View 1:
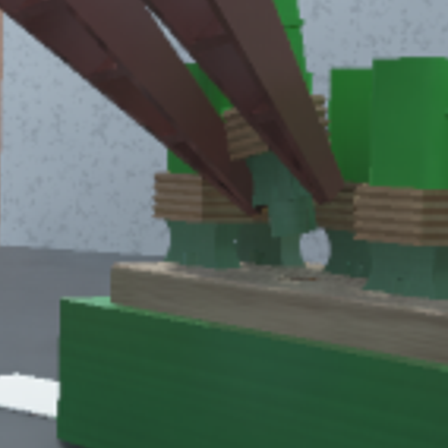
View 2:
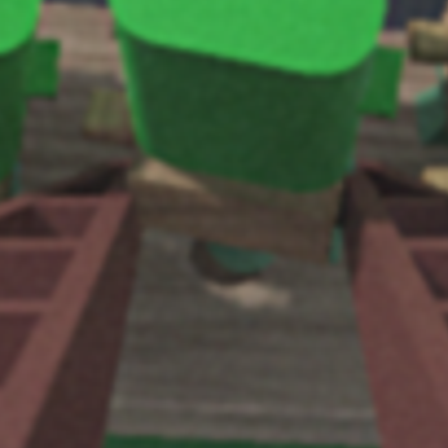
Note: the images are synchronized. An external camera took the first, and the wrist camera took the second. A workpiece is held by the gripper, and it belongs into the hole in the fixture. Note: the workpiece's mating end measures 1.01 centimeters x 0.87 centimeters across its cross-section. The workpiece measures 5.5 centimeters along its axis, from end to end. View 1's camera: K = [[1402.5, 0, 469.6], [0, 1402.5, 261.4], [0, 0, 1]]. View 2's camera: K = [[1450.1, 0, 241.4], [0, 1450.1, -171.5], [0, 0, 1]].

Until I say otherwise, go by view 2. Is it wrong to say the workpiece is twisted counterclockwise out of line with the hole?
Yes
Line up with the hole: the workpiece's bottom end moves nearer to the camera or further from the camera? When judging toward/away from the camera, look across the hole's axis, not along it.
Further
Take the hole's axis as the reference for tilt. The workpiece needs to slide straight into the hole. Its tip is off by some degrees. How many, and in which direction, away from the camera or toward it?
8.5 degrees, away from the camera.
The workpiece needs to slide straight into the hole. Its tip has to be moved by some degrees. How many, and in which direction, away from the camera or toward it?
8.5 degrees, toward the camera.
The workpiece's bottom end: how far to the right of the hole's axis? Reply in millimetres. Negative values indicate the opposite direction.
1.4
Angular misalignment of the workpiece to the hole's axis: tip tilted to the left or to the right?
Right
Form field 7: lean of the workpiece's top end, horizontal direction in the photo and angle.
Left, 6.8°
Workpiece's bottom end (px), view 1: (292, 235)
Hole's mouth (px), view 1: (298, 278)
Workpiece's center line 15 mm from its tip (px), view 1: (282, 167)
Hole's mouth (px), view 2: (226, 250)
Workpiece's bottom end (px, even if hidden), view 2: (245, 235)
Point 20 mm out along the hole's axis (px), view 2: (254, 167)
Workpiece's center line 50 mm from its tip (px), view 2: (246, 21)
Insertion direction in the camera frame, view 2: [-0.16, 0.66, 0.73]
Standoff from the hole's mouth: 9.7 mm
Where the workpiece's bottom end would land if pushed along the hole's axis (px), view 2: (231, 272)
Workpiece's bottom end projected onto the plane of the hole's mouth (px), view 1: (290, 279)
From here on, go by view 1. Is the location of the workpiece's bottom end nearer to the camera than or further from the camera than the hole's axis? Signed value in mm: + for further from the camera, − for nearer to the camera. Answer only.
-2.2
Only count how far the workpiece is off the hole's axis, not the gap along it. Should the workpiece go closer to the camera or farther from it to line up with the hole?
Farther
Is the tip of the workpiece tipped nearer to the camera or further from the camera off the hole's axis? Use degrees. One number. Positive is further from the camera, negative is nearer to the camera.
-3.2
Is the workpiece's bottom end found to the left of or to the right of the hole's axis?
Left
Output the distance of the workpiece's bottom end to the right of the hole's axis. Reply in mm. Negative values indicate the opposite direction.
-1.7
